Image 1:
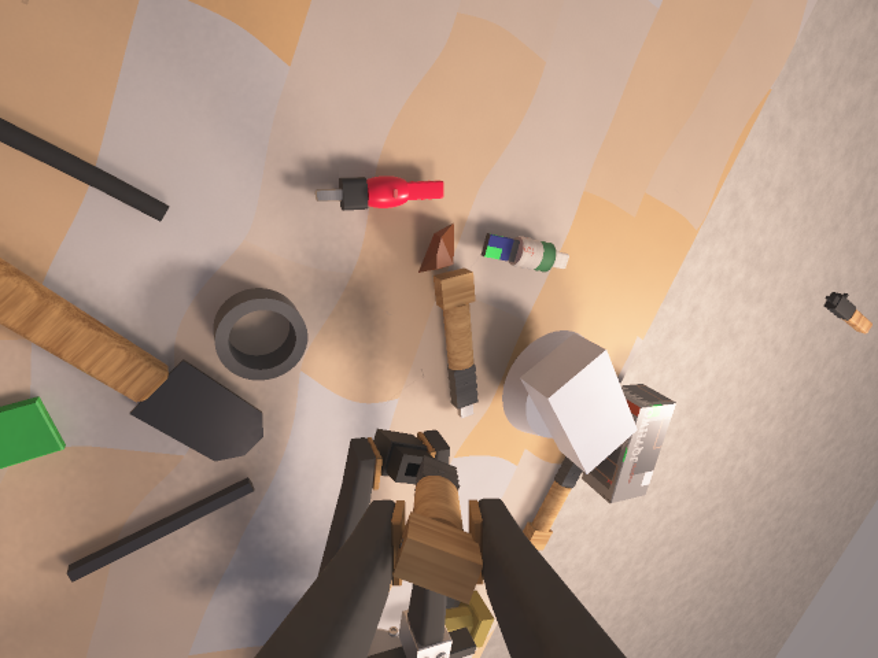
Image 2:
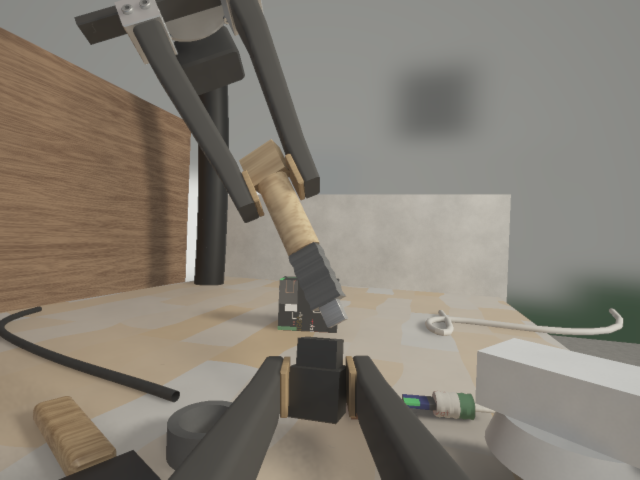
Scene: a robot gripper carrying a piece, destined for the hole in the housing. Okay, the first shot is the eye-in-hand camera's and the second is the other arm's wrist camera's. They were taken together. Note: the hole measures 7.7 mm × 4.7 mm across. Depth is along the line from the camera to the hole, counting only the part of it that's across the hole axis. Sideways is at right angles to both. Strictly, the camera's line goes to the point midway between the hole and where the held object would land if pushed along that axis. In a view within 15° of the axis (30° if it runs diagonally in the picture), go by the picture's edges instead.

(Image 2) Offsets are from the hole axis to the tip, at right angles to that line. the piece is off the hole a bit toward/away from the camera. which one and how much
away, 3 mm
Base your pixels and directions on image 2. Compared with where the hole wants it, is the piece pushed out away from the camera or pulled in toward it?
Pushed out
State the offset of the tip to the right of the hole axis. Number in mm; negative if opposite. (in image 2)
5
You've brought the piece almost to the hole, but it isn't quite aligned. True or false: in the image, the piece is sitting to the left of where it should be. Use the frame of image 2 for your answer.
False
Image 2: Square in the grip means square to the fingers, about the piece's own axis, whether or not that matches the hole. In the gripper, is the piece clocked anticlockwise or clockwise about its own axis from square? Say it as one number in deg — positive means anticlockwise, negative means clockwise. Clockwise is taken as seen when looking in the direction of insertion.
-21
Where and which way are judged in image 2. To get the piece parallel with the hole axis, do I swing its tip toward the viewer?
No
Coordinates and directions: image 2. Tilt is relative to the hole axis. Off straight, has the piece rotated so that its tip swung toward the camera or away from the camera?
Toward the camera
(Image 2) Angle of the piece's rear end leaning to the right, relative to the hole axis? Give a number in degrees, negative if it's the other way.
-28
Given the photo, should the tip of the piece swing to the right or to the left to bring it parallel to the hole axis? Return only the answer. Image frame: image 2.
Left
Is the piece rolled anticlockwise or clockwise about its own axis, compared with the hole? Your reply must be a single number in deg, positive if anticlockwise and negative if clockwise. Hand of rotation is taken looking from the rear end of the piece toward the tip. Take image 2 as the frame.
-4
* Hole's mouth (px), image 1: (415, 470)
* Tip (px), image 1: (436, 465)
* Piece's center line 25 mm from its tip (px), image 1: (436, 488)
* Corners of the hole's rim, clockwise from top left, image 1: (408, 462), (426, 465), (422, 477), (404, 475)
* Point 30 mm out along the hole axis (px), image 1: (457, 508)
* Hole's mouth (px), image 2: (321, 338)
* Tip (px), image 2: (338, 323)
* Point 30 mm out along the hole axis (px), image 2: (326, 250)
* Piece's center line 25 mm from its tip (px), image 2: (309, 260)
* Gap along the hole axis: 5 mm
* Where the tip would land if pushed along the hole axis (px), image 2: (337, 338)
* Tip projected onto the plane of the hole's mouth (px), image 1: (429, 460)
